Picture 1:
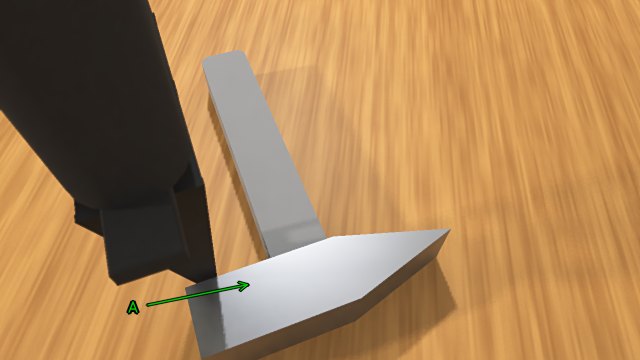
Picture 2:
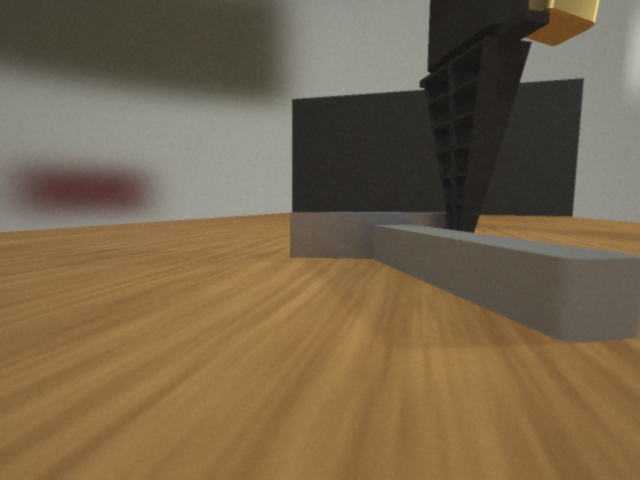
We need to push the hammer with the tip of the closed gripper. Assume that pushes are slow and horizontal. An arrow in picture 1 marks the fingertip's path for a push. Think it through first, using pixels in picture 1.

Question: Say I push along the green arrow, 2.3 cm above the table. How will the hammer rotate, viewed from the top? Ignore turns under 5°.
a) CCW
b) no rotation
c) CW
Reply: Center of mass: [300, 281]
Path: [147, 304] to [247, 284]
The line of the push goes through the center of mass.
That leaves almost no lever to turn it.
Answer: b
